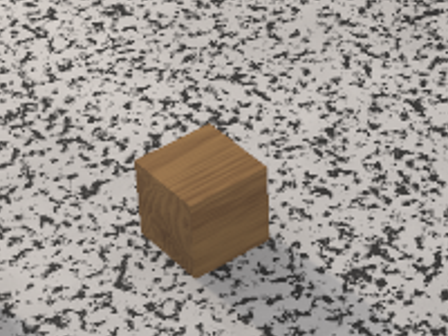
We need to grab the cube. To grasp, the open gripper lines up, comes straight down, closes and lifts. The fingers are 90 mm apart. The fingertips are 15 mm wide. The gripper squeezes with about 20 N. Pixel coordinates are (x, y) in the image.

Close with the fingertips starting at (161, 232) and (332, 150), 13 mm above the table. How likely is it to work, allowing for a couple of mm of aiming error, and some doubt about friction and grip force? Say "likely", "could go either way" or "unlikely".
could go either way
